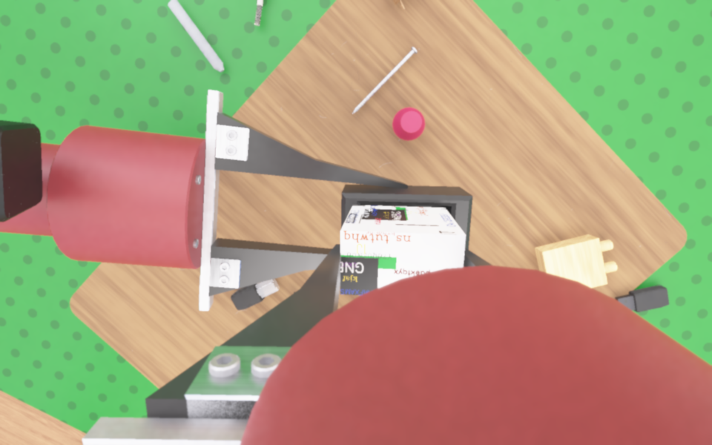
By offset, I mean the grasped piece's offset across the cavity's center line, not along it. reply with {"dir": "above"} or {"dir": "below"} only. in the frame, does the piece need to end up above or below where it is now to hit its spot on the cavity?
{"dir": "below"}

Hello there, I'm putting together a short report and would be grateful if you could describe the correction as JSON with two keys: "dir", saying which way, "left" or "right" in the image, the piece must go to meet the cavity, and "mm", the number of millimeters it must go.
{"dir": "right", "mm": 4.3}

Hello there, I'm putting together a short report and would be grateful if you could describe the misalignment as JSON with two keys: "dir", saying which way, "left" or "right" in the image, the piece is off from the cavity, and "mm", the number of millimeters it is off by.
{"dir": "left", "mm": 4.3}

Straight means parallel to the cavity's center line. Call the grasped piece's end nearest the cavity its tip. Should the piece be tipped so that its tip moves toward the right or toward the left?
Its tip should move toward the left.

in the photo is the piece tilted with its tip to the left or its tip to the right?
right
